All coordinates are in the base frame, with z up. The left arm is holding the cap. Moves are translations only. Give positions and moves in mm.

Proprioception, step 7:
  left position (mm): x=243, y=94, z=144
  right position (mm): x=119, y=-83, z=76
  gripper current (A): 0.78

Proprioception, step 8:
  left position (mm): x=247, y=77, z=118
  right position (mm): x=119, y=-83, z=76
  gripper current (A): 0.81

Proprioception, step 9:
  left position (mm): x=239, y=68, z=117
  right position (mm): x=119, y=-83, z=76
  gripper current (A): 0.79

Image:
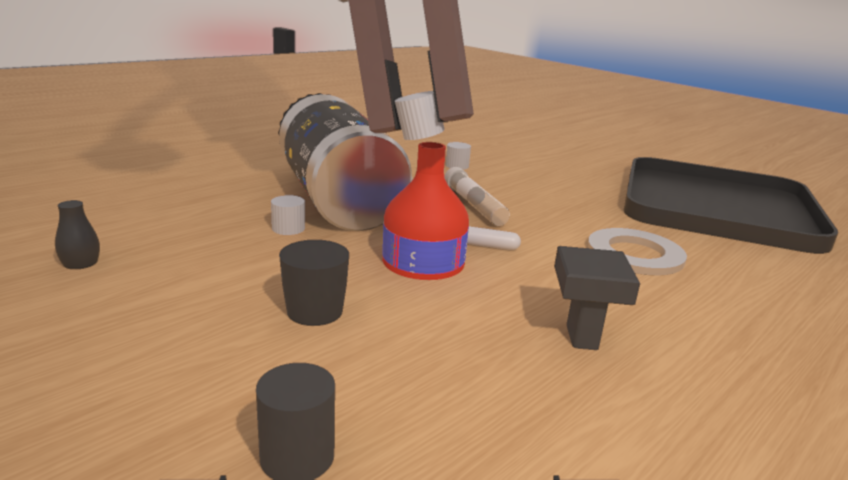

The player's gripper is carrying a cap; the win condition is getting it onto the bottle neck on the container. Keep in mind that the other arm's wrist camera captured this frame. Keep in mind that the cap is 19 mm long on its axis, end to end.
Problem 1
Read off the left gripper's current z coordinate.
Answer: 117

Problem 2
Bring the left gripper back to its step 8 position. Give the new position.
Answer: x=247, y=77, z=118

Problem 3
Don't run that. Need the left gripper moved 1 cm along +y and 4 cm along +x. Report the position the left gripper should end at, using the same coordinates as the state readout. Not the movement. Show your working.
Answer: Now at x=239, y=68, z=117
Move by x=40, y=10, z=0
x: 239 + 40 = 279
y: 68 + 10 = 78
z: 117 + 0 = 117
So: x=279, y=78, z=117
